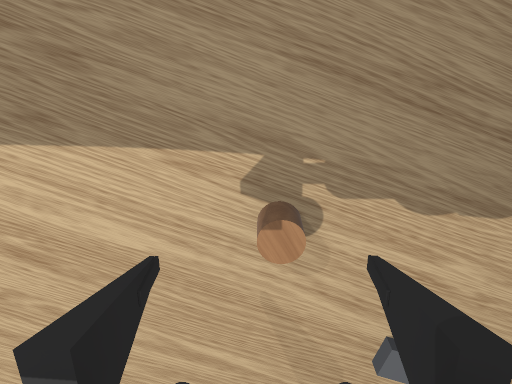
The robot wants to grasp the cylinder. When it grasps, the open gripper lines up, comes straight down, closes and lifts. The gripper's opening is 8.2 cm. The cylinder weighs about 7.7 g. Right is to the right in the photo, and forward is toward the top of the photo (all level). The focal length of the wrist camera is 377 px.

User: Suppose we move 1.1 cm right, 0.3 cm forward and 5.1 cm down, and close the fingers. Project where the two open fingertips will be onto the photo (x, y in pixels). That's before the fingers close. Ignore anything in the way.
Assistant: [204, 206] and [362, 205]

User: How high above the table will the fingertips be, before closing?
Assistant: 1.8 cm

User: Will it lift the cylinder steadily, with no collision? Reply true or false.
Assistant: false
